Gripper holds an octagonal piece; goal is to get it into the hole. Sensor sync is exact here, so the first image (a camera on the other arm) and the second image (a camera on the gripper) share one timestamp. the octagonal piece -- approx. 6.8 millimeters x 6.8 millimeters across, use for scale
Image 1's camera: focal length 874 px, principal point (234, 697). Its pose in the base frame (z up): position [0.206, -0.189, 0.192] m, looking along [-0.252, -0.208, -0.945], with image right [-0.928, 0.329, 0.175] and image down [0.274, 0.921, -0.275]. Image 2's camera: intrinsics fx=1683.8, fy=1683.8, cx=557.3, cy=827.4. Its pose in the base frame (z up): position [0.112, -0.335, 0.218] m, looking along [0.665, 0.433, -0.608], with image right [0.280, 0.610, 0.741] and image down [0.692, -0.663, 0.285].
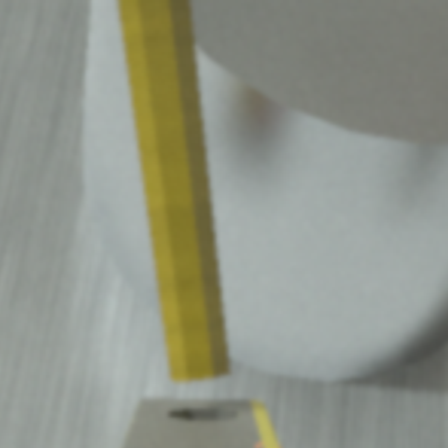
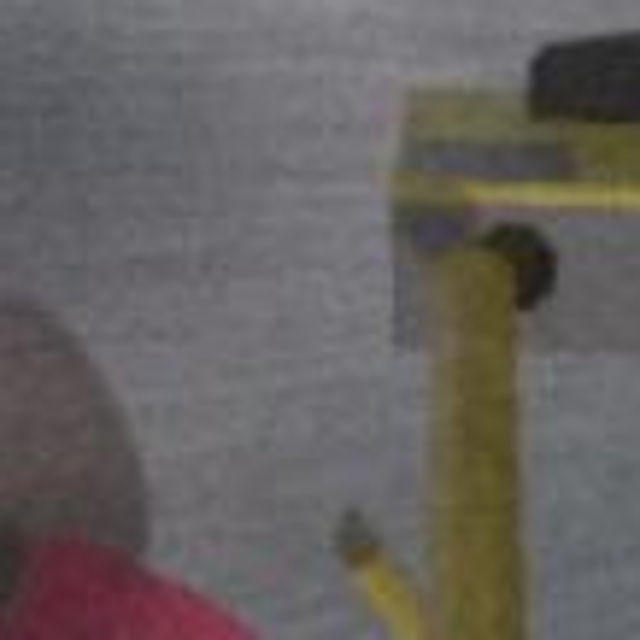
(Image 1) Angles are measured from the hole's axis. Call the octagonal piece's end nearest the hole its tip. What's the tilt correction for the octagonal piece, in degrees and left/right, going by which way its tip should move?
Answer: 8° left
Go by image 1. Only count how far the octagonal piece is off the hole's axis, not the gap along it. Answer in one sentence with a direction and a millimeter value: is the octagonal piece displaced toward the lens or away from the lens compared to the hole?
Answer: It is displaced 3.5 mm away from the lens.
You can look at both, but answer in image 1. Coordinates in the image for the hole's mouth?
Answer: (203, 414)
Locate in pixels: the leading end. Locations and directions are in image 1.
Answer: (200, 375)
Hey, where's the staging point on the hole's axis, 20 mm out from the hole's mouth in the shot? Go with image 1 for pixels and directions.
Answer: (204, 207)
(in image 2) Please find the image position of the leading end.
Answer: (474, 283)
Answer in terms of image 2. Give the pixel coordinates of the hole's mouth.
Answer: (513, 268)
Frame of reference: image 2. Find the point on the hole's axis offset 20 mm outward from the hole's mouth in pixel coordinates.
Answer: (516, 341)
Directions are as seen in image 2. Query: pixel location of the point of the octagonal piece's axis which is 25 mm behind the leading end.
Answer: (474, 424)
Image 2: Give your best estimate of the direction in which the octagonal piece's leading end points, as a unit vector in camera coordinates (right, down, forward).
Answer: [-0.04, -0.67, 0.74]
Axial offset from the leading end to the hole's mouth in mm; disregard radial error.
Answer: 3.6 mm
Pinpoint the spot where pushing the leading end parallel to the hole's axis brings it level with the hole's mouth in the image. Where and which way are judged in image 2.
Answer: (474, 271)
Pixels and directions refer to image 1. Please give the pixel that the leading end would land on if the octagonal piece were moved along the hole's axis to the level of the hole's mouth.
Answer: (200, 408)
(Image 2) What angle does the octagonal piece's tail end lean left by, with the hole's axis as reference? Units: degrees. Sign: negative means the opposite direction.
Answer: 0
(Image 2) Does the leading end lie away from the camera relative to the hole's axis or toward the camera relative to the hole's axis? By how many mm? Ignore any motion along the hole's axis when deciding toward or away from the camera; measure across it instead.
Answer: away, 0.2 mm
